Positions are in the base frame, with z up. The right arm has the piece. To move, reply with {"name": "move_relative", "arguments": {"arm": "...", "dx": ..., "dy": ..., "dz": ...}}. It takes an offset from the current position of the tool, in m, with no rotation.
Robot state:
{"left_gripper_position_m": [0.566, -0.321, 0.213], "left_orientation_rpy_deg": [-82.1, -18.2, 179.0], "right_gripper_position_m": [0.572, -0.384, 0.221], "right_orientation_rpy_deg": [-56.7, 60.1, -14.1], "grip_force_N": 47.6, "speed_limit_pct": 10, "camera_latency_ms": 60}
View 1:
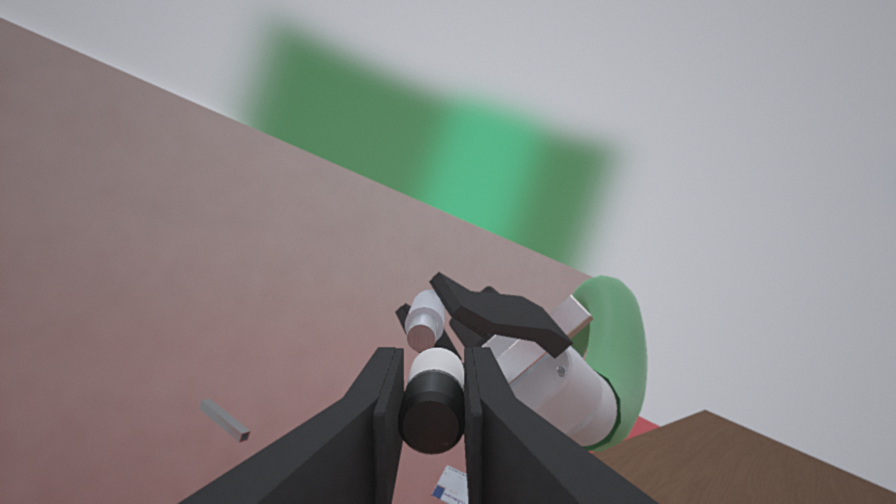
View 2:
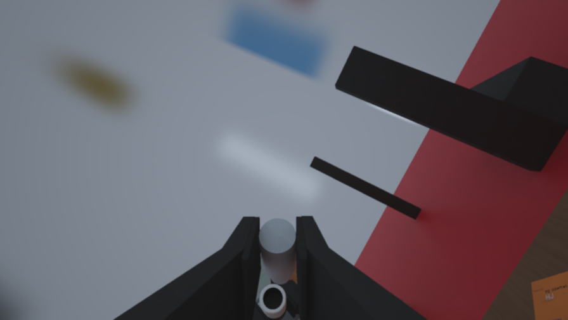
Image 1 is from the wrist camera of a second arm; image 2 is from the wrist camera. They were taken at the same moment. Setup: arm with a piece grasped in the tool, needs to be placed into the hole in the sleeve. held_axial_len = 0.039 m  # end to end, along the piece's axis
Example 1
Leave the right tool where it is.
{"name": "move_relative", "arguments": {"arm": "right", "dx": 0.000, "dy": 0.000, "dz": 0.000}}
